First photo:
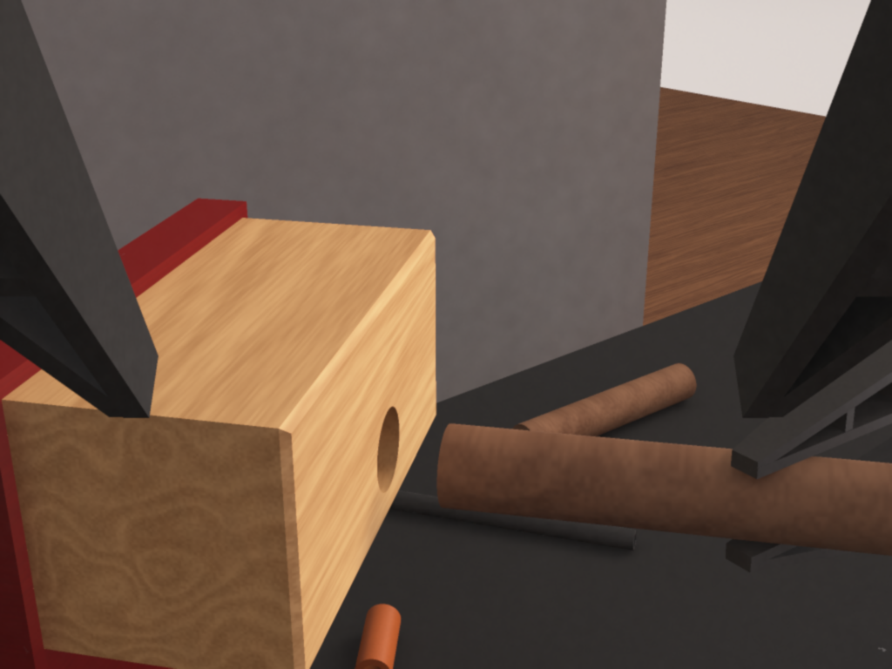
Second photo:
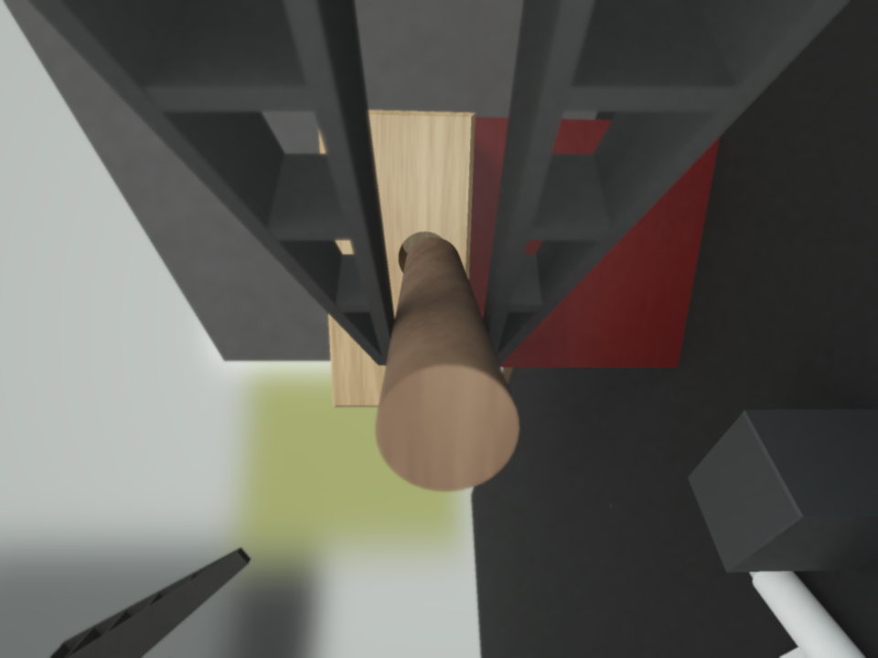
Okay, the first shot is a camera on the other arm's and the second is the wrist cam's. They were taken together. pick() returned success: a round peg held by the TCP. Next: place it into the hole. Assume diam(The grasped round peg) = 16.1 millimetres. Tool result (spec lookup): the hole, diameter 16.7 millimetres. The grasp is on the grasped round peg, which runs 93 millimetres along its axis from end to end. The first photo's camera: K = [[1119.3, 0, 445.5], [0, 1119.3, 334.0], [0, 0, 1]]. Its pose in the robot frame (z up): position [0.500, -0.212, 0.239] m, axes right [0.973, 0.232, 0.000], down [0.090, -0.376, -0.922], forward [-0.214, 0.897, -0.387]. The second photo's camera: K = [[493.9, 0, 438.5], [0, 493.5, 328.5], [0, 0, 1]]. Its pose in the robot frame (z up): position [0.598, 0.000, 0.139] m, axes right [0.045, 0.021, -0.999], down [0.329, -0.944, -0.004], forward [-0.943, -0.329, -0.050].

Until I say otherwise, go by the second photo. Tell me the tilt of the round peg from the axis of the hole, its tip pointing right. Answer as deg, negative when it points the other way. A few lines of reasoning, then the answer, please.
Tip at (433, 264)
50 mm back along its center line: (437, 316)
If it were straight, that would be at (442, 312)
The difference has a component of 4.7 px left
At about 5.14 px/mm, that's 4.7 / 5.14 = 0.9 mm
Its tail end leans asin(0.9 / 50) = 1° that way, so its tip points right
Final answer: 1

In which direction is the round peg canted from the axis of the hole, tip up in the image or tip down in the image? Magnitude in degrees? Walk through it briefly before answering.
Tip at (433, 264)
50 mm back along its center line: (437, 316)
If it were straight, that would be at (442, 312)
The difference has a component of 3.2 px down in the image
At about 4.94 px/mm, that's 3.2 / 4.94 = 0.6 mm
Its tail end leans asin(0.6 / 50) = 1° that way, so its tip points up in the image
Final answer: up, 1 degree

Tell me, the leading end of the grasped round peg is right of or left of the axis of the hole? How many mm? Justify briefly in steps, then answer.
Tip at (433, 264), hole at (424, 258)
Gap along the axis ≈ 11.4 mm
Pushed straight in, it lands at (432, 257)
Its miss has a component of 7.1 px right
Scale that way ≈ 3.2 px/mm
Offset = 7.1 / 3.2 = 2.2 mm
Final answer: right, 2.2 mm
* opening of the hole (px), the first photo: (388, 449)
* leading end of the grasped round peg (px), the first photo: (446, 465)
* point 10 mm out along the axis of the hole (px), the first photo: (439, 454)
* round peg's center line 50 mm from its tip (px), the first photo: (714, 492)
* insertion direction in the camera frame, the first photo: [-0.98, -0.08, 0.20]
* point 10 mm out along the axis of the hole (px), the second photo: (425, 264)
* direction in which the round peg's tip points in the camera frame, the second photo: [-0.03, -0.32, 0.95]
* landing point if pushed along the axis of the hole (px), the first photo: (389, 459)

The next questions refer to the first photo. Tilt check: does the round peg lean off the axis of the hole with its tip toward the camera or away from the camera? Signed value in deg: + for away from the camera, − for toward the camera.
1

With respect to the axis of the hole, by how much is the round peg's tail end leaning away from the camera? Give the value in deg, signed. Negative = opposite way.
-1
